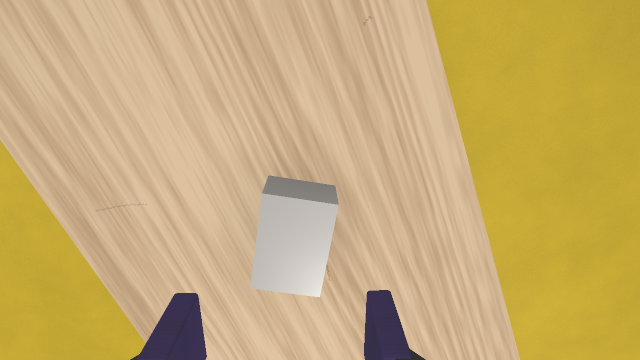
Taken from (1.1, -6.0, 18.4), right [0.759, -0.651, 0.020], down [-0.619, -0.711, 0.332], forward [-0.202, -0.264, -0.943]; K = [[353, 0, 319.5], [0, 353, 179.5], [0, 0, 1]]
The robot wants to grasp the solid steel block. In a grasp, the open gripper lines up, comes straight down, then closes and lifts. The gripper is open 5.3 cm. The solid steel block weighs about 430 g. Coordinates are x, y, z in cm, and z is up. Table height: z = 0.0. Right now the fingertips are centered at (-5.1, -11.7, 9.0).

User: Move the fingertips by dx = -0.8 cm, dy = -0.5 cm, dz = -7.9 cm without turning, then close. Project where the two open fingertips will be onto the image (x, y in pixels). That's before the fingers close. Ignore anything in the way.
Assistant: (242, 234) and (339, 233)

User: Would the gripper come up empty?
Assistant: No
